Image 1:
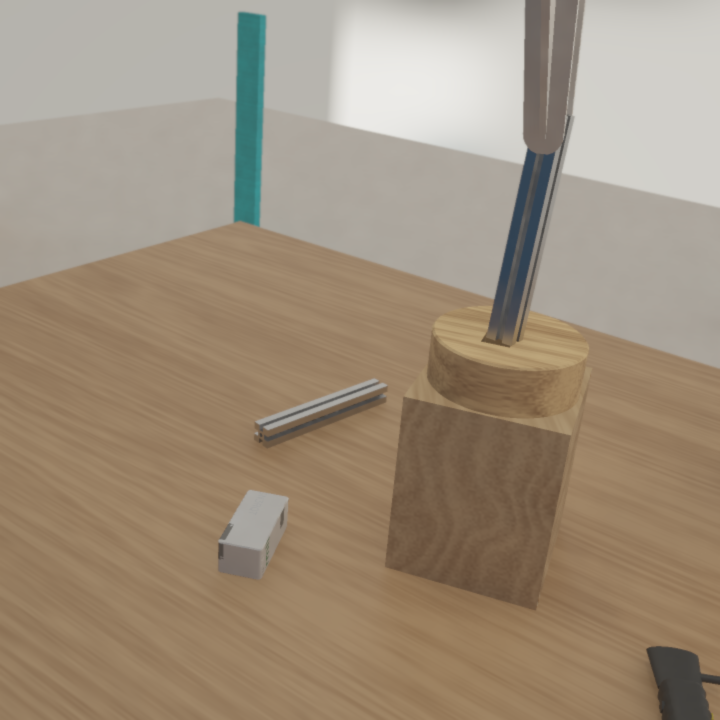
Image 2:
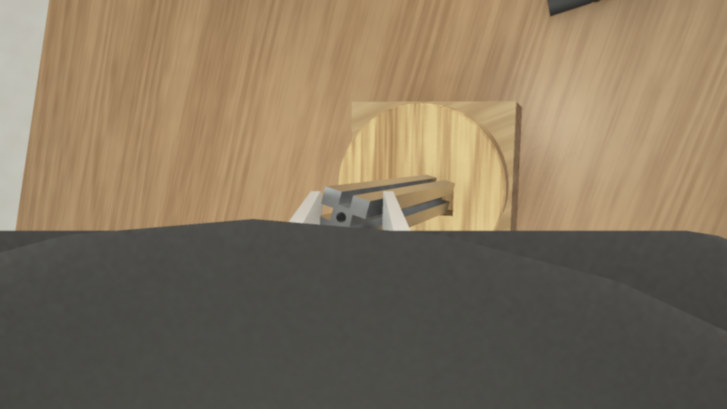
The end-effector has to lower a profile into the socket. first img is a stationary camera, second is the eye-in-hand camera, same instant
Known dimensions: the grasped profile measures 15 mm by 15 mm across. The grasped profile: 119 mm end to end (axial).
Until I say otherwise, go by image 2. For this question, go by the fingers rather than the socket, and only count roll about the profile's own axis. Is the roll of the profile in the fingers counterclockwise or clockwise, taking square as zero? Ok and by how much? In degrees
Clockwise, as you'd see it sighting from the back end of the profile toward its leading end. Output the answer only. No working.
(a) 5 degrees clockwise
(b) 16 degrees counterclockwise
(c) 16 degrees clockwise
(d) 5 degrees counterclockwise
c
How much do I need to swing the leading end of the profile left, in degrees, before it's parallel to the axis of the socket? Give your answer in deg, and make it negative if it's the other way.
4
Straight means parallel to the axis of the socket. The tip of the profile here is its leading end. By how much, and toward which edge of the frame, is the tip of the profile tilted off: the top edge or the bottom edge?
3° toward the bottom edge
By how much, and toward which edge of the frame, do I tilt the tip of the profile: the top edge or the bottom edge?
3° toward the top edge
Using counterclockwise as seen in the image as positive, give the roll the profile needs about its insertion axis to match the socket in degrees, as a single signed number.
14
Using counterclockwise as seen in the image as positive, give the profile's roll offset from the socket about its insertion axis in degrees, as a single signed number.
-14
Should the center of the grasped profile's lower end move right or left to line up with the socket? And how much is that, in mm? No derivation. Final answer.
right, 0.3 mm
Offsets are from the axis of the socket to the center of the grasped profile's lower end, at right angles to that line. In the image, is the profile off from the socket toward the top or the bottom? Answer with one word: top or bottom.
top
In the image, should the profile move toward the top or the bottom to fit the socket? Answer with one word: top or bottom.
bottom
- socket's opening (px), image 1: (498, 339)
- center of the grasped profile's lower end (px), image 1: (504, 338)
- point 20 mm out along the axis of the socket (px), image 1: (503, 304)
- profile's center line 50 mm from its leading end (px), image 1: (524, 249)
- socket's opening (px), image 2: (437, 199)
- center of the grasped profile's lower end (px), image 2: (436, 193)
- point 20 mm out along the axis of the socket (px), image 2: (430, 205)
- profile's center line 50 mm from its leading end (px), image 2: (407, 200)
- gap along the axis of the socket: 1.0 mm
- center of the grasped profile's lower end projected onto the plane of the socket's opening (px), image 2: (437, 193)
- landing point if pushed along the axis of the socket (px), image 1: (504, 340)
